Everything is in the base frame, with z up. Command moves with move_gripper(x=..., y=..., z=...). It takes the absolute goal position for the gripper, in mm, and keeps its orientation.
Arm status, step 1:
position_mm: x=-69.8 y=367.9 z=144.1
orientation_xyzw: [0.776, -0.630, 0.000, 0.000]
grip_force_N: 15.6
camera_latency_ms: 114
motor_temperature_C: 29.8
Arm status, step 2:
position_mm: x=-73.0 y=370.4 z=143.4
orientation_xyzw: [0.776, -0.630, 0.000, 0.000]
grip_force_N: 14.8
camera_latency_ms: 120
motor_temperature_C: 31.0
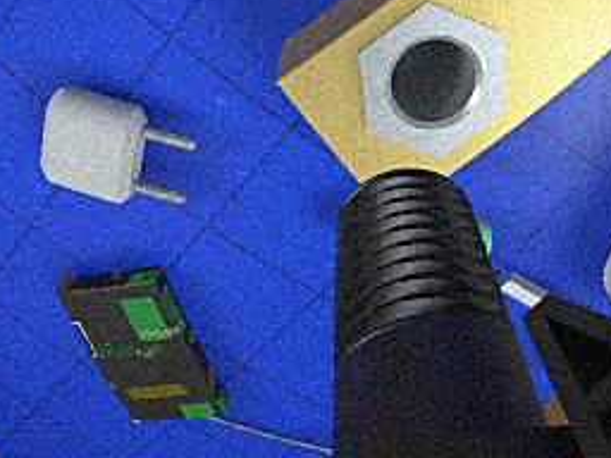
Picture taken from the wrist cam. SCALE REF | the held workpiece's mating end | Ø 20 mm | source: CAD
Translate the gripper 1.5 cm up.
move_gripper(x=-73.0, y=370.4, z=158.4)
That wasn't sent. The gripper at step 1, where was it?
x=-69.8 y=367.9 z=144.1
